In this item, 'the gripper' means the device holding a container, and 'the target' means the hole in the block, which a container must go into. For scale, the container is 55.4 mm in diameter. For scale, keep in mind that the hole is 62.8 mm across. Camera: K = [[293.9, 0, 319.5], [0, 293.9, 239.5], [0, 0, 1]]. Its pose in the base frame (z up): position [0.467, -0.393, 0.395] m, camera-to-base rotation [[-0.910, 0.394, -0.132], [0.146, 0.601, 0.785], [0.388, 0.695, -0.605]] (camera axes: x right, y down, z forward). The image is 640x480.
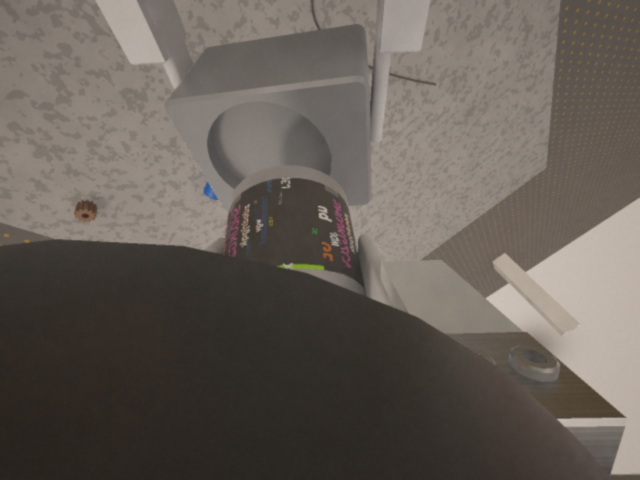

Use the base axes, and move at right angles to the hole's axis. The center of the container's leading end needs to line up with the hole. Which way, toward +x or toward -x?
+x
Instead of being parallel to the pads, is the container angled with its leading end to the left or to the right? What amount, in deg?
5° left
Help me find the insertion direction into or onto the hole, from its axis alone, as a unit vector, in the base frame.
[-0.46, 0.00, -0.89]
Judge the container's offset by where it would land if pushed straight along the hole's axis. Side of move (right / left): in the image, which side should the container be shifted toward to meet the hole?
Left
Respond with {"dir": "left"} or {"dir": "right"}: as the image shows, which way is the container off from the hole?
{"dir": "right"}
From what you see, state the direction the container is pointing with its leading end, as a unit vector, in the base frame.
[-0.31, -0.03, -0.95]
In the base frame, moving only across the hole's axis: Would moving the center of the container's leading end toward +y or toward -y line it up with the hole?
-y
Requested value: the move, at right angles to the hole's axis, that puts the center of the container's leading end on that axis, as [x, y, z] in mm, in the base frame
[9.9, -9.8, -5.1]
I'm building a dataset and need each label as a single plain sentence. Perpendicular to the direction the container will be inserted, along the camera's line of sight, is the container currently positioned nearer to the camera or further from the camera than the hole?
It is positioned further from the camera.
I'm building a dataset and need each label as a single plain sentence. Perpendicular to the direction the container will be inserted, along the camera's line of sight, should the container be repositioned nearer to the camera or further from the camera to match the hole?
It should be repositioned nearer to the camera.
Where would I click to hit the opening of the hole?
(270, 161)
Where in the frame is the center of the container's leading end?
(289, 208)
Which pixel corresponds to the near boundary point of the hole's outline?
(280, 104)
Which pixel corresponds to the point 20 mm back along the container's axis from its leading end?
(291, 242)
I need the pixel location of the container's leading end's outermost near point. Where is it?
(301, 166)
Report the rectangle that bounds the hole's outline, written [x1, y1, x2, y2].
[207, 101, 331, 204]
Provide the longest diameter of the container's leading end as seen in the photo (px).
108
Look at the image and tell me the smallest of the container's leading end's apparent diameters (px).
74
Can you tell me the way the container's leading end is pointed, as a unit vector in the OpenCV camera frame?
[-0.09, -0.80, 0.60]
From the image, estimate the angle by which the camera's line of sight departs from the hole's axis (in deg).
40
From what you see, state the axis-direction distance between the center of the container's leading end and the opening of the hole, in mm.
24.3
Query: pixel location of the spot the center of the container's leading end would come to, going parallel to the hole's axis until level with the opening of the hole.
(295, 175)
